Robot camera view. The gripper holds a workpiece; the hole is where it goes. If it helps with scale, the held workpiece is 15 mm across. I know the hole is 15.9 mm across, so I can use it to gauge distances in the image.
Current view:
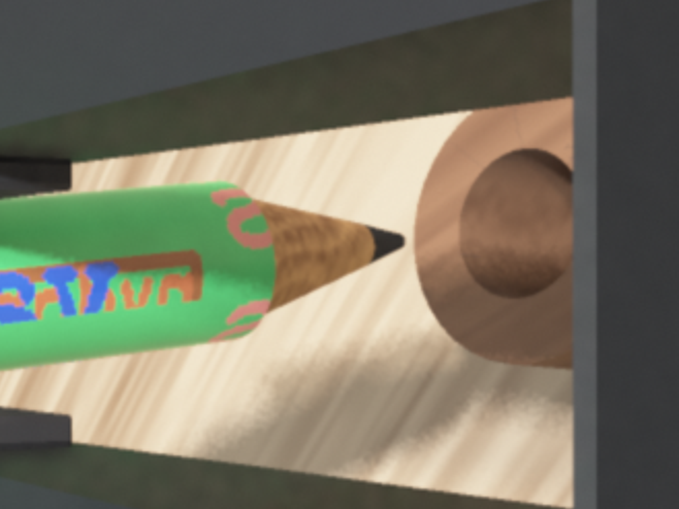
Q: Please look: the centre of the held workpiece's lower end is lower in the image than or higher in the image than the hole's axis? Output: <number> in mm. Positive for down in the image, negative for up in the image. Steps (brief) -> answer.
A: Leading end at [400, 240], hole at [518, 223]
Gap along the axis ≈ 19.0 mm
Pushed straight in, it lands at [543, 259]
Its miss has a component of 32.2 px down in the image
Scale that way ≈ 9.67 px/mm
Offset = 32.2 / 9.67 = 3.3 mm
Final answer: 3.3
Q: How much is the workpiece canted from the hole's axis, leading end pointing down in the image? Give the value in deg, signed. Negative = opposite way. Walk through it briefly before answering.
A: Leading end at [400, 240]
30 mm back along its center line: [145, 269]
If it were straight, that would be at [145, 208]
The difference has a component of 60.3 px down in the image
At about 11.0 px/mm, that's 60.3 / 11.0 = 5.5 mm
Its back end leans asin(5.5 / 30) = 11° that way, so its leading end points up in the image
Final answer: -11
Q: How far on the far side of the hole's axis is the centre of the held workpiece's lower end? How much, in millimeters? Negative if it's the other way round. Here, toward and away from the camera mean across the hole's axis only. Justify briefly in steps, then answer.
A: Leading end at [400, 240], hole at [518, 223]
Gap along the axis ≈ 19.0 mm
Pushed straight in, it lands at [543, 259]
Its miss has a component of 30.6 px closer to the camera
Scale that way ≈ 7.93 px/mm
Offset = 30.6 / 7.93 = 3.9 mm
Final answer: -3.9
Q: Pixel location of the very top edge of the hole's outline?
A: [532, 148]
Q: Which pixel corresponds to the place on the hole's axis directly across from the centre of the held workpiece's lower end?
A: [377, 203]
